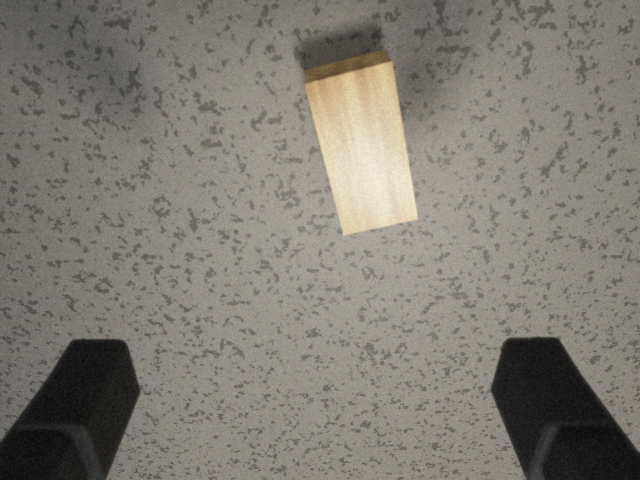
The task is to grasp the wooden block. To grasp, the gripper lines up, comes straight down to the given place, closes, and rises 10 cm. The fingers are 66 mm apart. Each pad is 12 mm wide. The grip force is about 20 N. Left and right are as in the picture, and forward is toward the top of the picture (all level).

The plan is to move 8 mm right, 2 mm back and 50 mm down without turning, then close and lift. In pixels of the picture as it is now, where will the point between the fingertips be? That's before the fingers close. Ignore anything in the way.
(344, 236)

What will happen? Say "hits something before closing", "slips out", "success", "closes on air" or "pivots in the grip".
closes on air

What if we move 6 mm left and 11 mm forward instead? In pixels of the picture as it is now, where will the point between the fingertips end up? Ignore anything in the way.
(279, 322)
